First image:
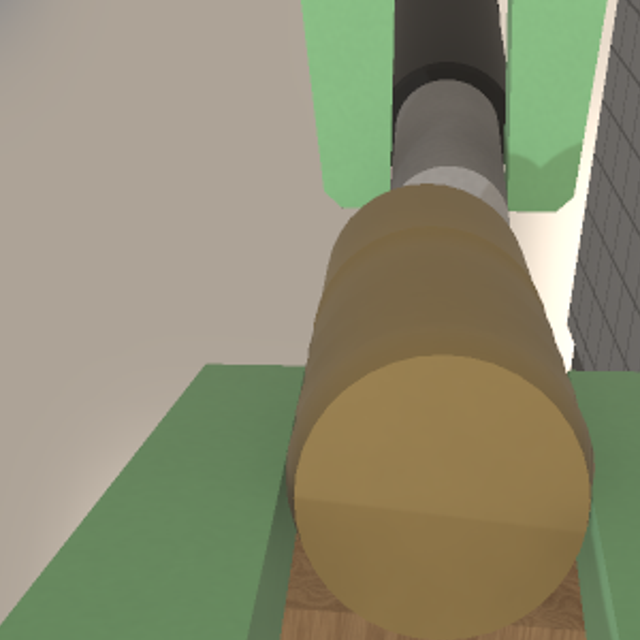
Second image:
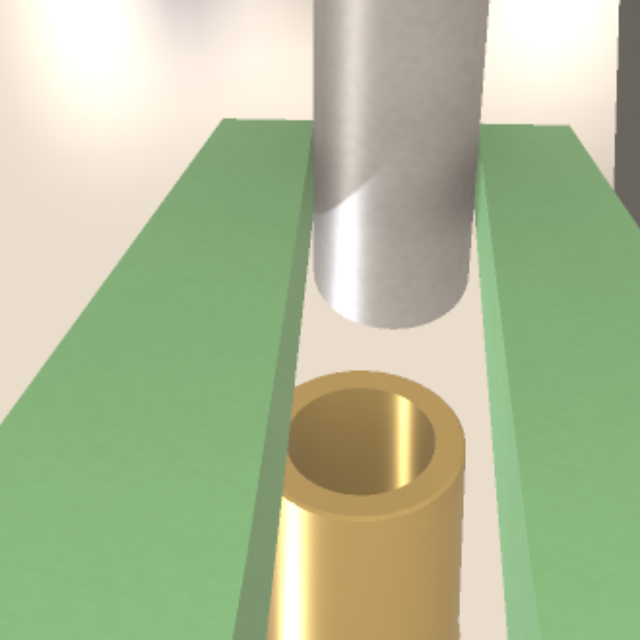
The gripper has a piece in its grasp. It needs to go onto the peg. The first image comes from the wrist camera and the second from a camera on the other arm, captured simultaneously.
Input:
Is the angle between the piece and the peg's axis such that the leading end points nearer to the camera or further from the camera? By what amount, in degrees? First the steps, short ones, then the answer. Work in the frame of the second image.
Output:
Leading end at x=360, y=439
20 mm back along its center line: x=360, y=598
If it were straight, that would be at x=357, y=573
The difference has a component of 26.3 px nearer to the camera
At about 9.26 px/mm, that's 26.3 / 9.26 = 2.8 mm
Its rear end leans asin(2.8 / 20) = 8° that way, so its leading end points further from the camera
=> 8° further

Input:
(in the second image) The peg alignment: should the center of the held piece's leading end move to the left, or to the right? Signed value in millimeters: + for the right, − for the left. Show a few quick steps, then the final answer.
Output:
Leading end at x=360, y=439, peg at x=391, y=270
Gap along the axis ≈ 20.6 mm
Pushed straight on, it lands at x=364, y=278
Its miss has a component of 26.0 px to the left
Scale that way ≈ 12.02 px/mm
Offset = 26.0 / 12.02 = 2.2 mm
=> 2.2

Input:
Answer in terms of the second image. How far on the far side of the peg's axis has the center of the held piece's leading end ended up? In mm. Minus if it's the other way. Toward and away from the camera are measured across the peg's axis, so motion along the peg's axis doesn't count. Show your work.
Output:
The second image: leading end at x=360, y=439, peg at x=391, y=270
The first image: leading end at x=426, y=281, peg at x=448, y=224
Let g be the gap along the axis, d the offset away from the second image's camera, and s the offset to the right in the second image
s ≈ -2.2 mm
In the second image it looks 15.0 mm out along the axis: 0.7 g - 0.72 d - 0.01 s = 15.0
In the first image it looks 5.4 mm out along the axis: 0.31 g + 0.95 d + 0.04 s = 5.4
Solving: g = 20.5 mm, d = -0.9 mm
=> -0.9

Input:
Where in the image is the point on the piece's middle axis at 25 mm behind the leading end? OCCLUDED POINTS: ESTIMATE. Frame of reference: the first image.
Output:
x=431, y=345

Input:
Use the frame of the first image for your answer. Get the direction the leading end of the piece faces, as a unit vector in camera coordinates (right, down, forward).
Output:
[0.02, -0.14, 0.99]

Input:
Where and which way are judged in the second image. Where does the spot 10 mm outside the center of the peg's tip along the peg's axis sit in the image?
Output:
x=388, y=351

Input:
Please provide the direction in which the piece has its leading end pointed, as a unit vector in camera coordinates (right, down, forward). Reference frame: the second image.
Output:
[0.00, -0.89, -0.45]

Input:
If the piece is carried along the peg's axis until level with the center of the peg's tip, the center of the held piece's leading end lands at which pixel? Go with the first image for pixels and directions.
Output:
x=428, y=215

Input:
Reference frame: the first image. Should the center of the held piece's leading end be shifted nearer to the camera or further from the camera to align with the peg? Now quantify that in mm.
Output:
1.1 mm further

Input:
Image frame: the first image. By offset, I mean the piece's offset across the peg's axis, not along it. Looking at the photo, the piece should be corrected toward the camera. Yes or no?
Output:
No

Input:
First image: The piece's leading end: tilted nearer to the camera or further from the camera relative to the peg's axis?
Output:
further

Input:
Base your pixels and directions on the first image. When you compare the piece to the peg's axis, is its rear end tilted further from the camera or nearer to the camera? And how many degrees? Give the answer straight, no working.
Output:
8° nearer
